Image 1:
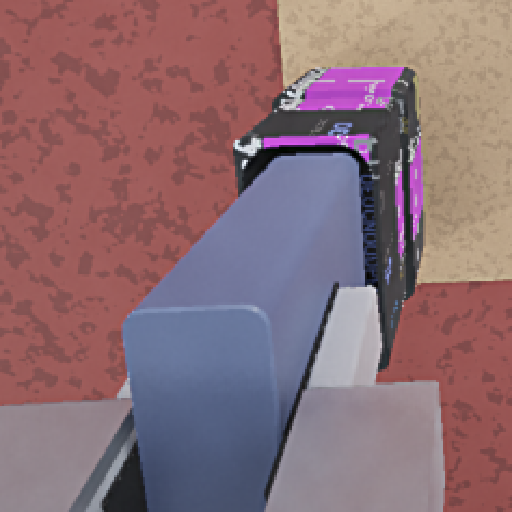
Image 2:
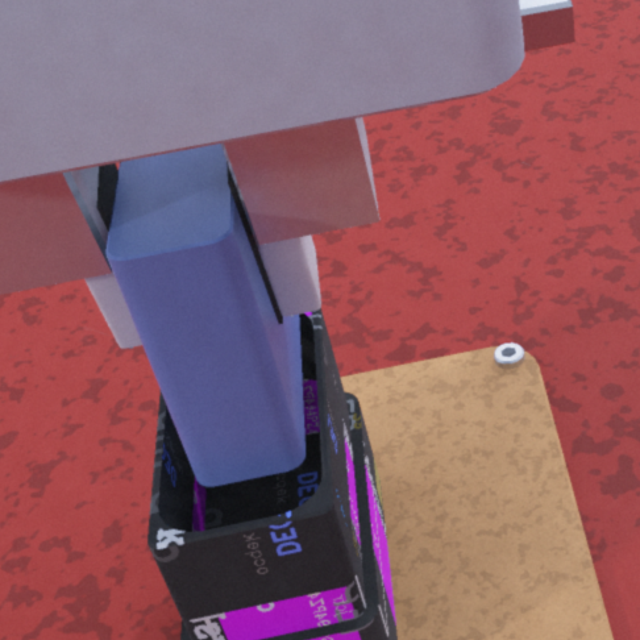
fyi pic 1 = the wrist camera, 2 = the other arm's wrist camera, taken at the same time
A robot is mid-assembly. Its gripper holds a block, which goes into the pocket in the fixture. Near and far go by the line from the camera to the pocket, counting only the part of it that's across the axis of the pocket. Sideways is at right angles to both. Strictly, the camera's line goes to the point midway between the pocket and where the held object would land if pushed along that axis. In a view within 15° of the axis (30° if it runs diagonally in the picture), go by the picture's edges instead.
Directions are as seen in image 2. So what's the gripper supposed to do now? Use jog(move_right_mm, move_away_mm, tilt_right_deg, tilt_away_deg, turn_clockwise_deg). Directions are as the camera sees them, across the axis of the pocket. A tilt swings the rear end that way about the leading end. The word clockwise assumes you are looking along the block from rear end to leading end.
jog(-2.4, -2.1, 0, 0, 0)
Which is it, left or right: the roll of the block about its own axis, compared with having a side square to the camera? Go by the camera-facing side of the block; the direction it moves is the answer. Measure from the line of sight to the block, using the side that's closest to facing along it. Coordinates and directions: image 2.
left
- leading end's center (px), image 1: [321, 252]
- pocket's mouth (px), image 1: [313, 261]
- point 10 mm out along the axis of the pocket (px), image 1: [295, 296]
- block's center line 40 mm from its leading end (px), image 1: [213, 457]
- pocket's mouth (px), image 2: [241, 409]
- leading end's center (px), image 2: [251, 389]
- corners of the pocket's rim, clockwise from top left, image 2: [172, 329], [311, 302], [324, 505], [155, 540]
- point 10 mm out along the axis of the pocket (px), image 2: [224, 360]
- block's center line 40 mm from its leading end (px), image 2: [176, 170]
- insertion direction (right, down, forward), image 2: [0.10, 0.78, 0.62]
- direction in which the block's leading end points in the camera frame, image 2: [0.10, 0.78, 0.62]
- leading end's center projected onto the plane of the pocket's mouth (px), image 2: [253, 395]
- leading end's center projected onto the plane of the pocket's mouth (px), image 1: [323, 248]
